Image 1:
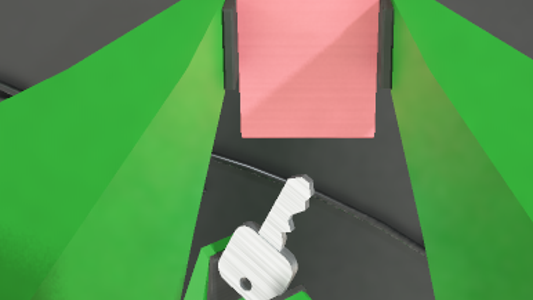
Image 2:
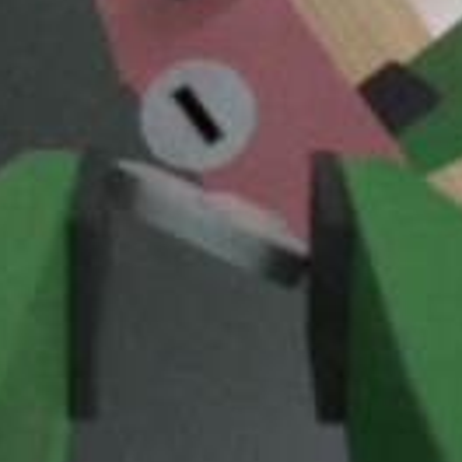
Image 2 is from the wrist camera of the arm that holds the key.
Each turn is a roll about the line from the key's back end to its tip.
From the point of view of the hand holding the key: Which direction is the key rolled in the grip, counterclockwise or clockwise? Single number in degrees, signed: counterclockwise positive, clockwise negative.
-25
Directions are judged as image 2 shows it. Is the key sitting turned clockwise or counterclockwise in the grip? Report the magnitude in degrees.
Clockwise, 25 degrees
